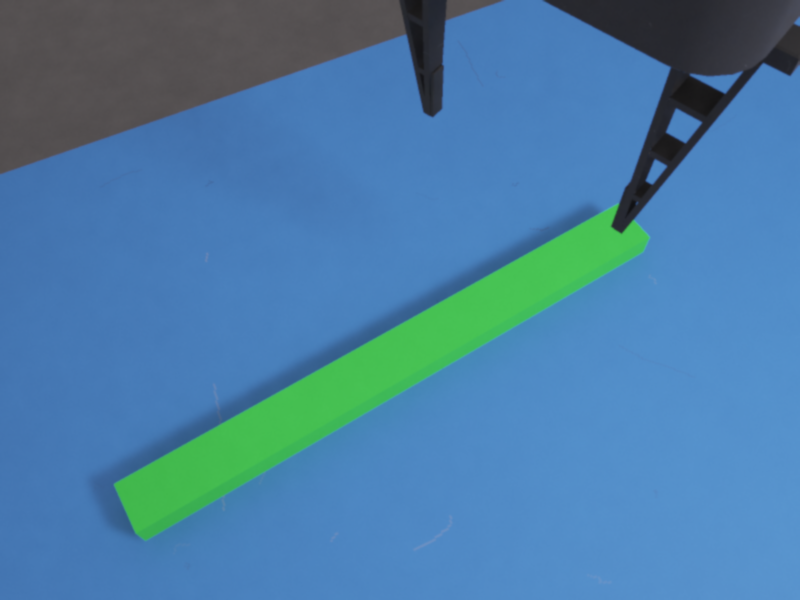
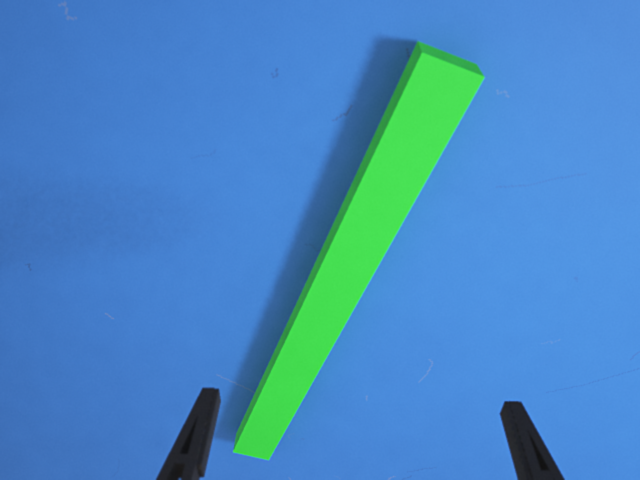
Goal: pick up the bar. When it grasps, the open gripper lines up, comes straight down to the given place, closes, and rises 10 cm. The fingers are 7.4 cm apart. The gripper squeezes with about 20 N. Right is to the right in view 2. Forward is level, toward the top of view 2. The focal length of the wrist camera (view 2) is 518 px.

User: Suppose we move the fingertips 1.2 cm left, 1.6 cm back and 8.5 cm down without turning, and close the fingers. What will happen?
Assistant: It's held firmly, and lifts cleanly.

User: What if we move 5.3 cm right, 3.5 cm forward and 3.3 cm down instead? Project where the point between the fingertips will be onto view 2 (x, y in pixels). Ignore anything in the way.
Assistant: (559, 223)

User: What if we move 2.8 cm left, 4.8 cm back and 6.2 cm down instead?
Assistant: (283, 340)

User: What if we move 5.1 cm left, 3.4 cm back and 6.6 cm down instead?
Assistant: (225, 310)

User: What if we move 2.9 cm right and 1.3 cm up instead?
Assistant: (480, 449)

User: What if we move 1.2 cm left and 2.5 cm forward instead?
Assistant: (314, 334)

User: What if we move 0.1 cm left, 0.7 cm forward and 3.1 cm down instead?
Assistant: (354, 299)
